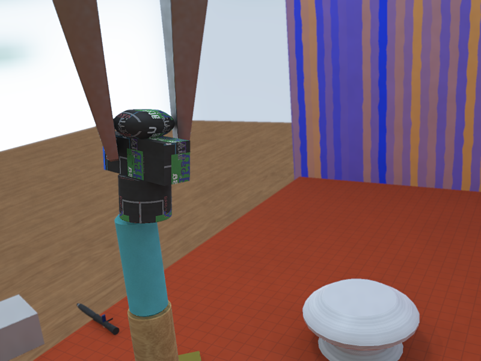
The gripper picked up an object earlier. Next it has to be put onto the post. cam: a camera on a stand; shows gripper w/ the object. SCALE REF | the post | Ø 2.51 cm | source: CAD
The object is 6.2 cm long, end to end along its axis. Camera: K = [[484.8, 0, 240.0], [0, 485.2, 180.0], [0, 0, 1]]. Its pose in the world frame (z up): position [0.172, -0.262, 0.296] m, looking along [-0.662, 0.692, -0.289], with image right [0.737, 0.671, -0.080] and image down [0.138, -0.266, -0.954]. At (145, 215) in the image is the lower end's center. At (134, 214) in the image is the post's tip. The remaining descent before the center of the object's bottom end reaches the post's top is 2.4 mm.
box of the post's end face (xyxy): [117, 208, 152, 220]
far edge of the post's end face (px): (134, 208)
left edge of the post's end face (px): (117, 216)
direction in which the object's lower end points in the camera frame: [-0.02, 0.97, 0.22]
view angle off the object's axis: 73°
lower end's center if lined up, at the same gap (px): (134, 210)
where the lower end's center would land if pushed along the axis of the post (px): (146, 219)

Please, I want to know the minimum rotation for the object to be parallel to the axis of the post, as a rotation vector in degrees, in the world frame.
[7, -2, 0]

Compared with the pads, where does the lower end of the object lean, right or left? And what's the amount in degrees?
7° left

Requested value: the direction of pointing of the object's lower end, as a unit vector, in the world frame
[-0.03, -0.12, -0.99]

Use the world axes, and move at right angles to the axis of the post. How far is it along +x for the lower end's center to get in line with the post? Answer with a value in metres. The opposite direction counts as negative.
-0.0138

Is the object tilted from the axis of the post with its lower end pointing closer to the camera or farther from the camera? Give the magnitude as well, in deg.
2° closer

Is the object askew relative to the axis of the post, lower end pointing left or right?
left

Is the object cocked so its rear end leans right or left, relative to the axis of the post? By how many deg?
7° right

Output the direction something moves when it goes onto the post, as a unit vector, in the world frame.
[0.00, 0.00, -1.00]

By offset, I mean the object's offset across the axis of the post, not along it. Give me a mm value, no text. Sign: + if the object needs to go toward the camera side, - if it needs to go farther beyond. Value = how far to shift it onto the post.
-12.4

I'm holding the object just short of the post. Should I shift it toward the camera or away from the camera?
I should shift it away from the camera.
